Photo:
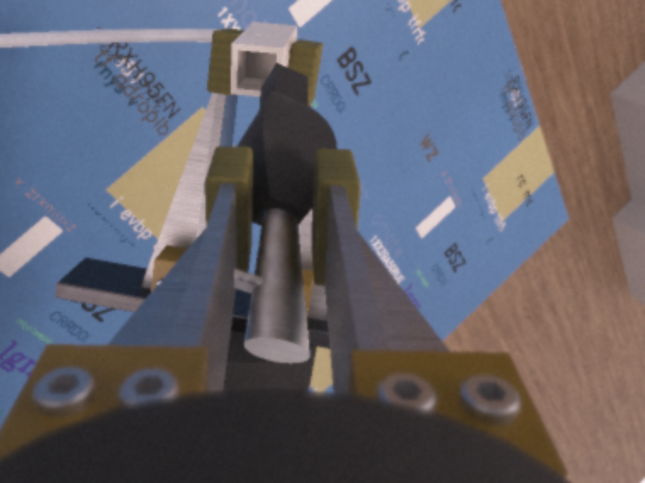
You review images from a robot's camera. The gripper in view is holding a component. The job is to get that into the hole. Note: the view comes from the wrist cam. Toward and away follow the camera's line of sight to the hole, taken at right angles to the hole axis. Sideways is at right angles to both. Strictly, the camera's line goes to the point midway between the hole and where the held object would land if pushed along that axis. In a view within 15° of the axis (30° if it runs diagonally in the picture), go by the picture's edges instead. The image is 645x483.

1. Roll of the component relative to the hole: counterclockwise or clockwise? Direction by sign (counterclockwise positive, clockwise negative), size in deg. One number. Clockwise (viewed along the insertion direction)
-25.6

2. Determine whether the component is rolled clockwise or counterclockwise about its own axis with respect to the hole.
clockwise

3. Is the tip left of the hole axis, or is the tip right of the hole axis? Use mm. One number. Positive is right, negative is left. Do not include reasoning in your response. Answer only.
+7.9

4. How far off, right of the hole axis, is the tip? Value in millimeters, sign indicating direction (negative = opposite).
+7.9

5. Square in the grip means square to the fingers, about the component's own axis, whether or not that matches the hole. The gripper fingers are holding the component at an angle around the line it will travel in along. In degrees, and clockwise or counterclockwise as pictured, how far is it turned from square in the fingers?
26.4 degrees, clockwise

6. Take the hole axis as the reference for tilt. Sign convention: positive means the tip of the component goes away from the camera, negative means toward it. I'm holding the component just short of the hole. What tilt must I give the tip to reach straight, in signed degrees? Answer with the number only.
15.9

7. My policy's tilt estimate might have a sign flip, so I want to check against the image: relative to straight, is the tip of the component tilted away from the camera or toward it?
The tip is tilted toward the camera.

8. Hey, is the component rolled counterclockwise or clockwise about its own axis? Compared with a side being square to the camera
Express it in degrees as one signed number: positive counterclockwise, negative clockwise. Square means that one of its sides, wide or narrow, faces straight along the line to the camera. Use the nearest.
-26.2

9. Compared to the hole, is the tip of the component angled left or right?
Left.

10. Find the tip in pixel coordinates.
x=284, y=81

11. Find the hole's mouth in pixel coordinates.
x=256, y=71

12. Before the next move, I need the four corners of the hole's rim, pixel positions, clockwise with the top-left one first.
x=237, y=50, x=277, y=53, x=274, y=92, x=236, y=88

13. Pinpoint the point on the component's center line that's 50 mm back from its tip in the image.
x=280, y=218

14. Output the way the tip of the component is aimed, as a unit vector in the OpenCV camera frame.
[0.00, -0.72, 0.69]

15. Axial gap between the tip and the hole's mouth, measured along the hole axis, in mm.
3.5 mm

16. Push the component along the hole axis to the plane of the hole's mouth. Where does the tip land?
x=285, y=78
